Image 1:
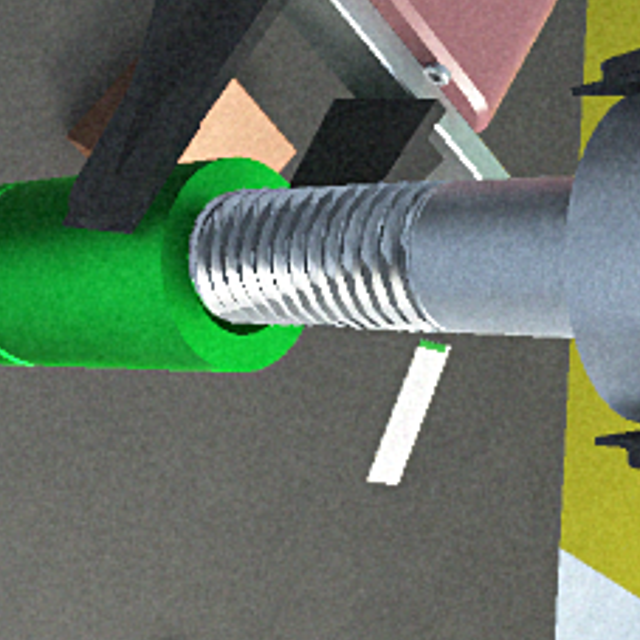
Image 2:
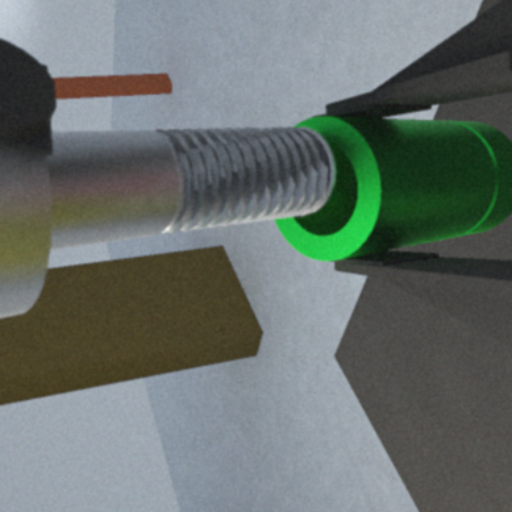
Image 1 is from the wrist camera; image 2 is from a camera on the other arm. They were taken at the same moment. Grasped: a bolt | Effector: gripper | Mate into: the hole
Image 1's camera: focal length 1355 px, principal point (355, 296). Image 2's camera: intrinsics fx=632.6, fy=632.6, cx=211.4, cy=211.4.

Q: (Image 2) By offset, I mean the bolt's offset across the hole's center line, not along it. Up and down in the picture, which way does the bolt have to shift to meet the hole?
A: Down
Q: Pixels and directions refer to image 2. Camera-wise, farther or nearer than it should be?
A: Farther
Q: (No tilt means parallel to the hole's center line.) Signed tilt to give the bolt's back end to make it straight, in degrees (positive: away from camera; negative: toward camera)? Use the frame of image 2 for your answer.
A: -2°
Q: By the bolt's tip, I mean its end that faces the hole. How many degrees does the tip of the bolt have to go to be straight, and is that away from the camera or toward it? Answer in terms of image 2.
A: 2°, away from the camera
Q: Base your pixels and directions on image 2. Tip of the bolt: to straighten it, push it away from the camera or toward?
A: Away
